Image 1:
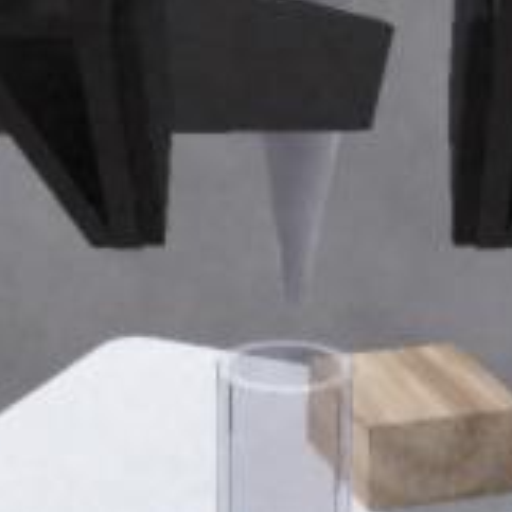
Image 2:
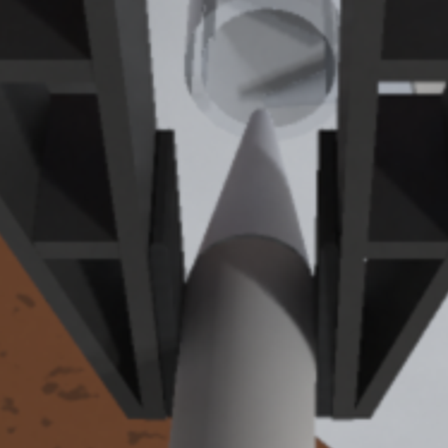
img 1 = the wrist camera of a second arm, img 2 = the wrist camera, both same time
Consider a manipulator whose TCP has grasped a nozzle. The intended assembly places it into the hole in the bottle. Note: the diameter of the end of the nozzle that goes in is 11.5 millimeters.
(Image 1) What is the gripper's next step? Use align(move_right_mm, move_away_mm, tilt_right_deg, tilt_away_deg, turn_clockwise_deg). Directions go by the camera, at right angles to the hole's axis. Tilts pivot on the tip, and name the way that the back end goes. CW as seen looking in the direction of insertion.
align(-0.8, 0.5, -1, 1, 0)
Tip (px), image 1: (293, 303)
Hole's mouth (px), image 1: (285, 365)
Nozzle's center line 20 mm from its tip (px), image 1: (299, 156)
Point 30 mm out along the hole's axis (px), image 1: (289, 145)
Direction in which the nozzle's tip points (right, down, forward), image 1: [-0.05, 0.94, 0.35]
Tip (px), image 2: (260, 118)
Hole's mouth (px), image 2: (268, 69)
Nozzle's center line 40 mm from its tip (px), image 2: (246, 372)
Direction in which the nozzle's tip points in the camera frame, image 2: [0.02, -0.70, 0.72]
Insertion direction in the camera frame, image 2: [0.00, -0.69, 0.73]
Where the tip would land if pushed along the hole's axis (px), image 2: (261, 74)
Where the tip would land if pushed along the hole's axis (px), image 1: (291, 367)
